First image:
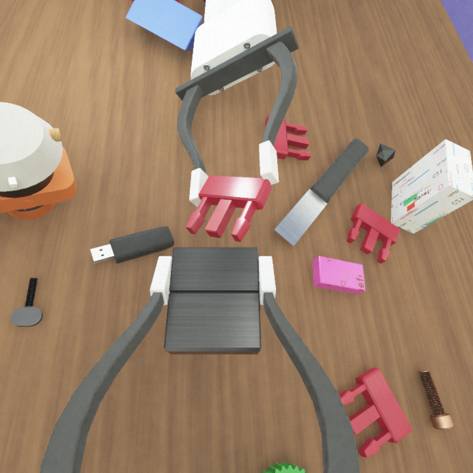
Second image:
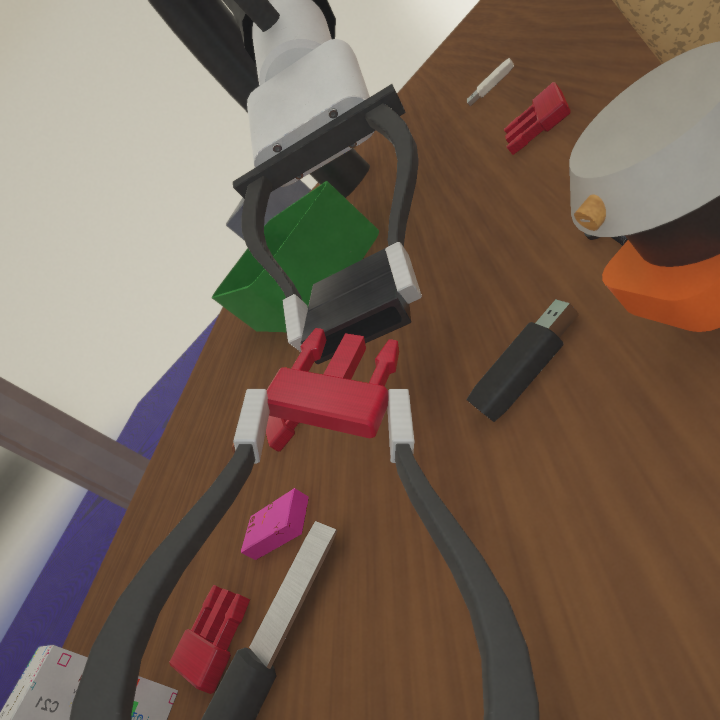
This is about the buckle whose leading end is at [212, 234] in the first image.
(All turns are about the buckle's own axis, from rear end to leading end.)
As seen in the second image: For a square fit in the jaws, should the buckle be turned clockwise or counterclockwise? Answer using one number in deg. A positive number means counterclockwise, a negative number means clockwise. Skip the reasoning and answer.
-8.9
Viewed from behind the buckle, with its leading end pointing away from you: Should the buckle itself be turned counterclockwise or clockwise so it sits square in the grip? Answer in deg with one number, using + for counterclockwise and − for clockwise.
-8.9
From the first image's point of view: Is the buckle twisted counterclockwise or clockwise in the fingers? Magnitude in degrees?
8.9 degrees clockwise
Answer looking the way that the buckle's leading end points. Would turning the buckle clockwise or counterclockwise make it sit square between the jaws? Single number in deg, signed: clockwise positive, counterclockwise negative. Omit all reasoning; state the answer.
8.9
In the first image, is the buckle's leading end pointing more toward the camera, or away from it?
toward
